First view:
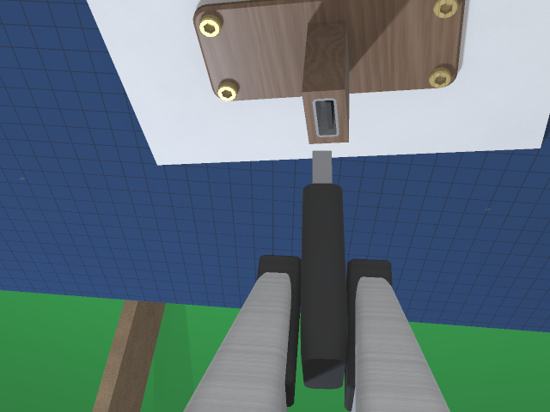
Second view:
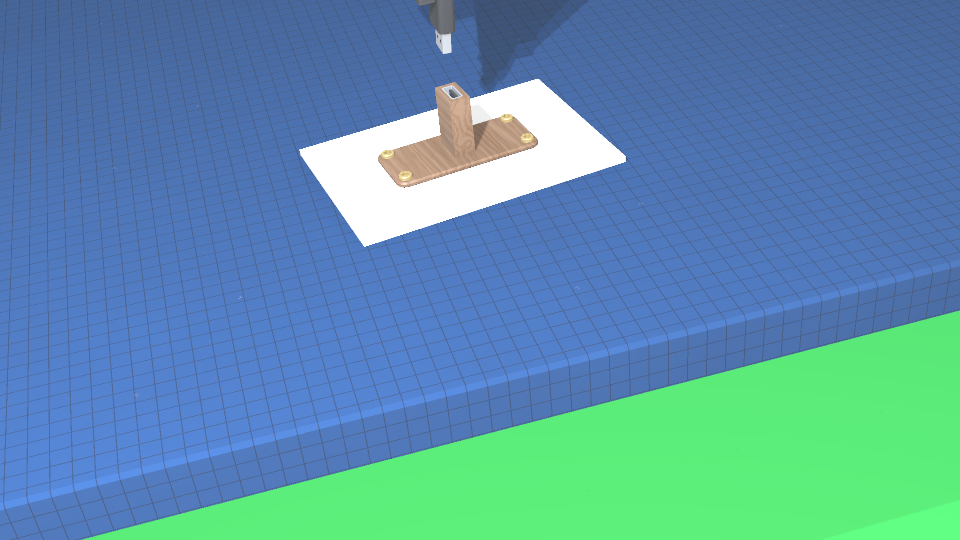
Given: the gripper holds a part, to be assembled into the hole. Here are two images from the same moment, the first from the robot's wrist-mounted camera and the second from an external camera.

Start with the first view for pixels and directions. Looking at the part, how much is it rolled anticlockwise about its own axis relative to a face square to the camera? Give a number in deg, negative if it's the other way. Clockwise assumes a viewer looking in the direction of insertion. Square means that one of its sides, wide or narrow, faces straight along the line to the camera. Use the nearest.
-1
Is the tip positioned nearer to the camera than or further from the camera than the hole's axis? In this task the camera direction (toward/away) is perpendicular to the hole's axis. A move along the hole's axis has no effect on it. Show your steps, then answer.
The first view: tip at [321, 166], hole at [326, 118]
The second view: tip at [443, 48], hole at [452, 92]
Let g be the gap along the axis, d the offset away from the first view's camera, and s the offset to the right in the first view
s ≈ -0.6 mm
In the first view it looks 11.6 mm out along the axis: 0.66 g + 0.75 d = 11.6
In the second view it looks 22.1 mm out along the axis: 0.88 g - 0.46 d + 0.11 s = 22.1
Solving: g = 22.8 mm, d = -4.6 mm
Answer: Nearer
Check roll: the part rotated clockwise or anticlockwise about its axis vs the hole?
Clockwise
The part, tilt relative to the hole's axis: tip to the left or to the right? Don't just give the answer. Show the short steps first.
Tip at [321, 166]
50 mm back along its center line: [323, 364]
If it were straight, that would be at [312, 358]
The difference has a component of 11.9 px to the right
At about 5.3 px/mm, that's 11.9 / 5.3 = 2.2 mm
Its back end leans asin(2.2 / 50) = 3° that way, so its tip points to the left
Answer: Left
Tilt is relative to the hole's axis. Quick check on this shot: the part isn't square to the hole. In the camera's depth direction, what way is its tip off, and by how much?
Toward the camera, 3°
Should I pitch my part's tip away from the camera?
Yes.
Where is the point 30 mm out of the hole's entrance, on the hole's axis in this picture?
[322, 201]
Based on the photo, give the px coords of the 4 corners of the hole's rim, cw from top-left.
[314, 101], [333, 99], [336, 134], [319, 135]
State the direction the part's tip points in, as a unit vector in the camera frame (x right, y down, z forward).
[0.04, -0.80, 0.60]
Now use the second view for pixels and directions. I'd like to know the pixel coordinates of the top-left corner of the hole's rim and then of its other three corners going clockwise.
[442, 88], [451, 85], [461, 95], [452, 98]
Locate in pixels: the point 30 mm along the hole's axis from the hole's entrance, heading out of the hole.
[446, 38]
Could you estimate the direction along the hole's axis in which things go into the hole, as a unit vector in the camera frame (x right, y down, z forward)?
[0.09, 0.80, 0.59]
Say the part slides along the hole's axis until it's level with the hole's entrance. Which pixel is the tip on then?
[448, 88]
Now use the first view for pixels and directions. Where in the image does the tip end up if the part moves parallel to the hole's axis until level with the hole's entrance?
[324, 105]
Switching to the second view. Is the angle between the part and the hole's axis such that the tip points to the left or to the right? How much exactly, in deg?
3 degrees left
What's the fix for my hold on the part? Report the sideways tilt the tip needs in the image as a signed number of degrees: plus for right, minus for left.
3°
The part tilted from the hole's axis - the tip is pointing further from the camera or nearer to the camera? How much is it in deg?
2 degrees further
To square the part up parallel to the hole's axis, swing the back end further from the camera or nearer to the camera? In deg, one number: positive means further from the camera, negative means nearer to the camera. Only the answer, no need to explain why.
2
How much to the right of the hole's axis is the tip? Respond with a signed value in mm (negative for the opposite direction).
-1.7
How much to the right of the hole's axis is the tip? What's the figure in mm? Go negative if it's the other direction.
-1.7
